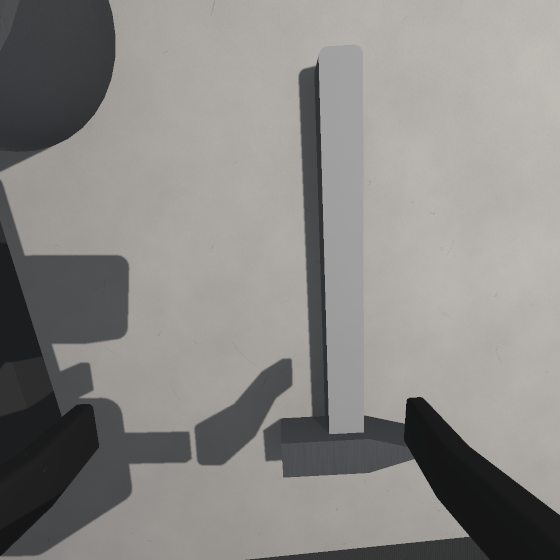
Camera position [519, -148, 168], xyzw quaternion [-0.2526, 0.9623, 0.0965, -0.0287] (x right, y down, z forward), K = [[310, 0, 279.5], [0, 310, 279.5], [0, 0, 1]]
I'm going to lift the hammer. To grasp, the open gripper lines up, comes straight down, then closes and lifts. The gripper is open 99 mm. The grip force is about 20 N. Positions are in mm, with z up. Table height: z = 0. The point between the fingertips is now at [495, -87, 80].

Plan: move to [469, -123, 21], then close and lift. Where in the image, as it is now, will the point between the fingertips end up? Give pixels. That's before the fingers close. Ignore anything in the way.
[341, 312]

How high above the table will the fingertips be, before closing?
21 mm

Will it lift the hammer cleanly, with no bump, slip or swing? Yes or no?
No

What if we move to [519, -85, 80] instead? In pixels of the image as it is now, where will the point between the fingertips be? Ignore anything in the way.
[178, 394]

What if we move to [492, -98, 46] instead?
[274, 354]
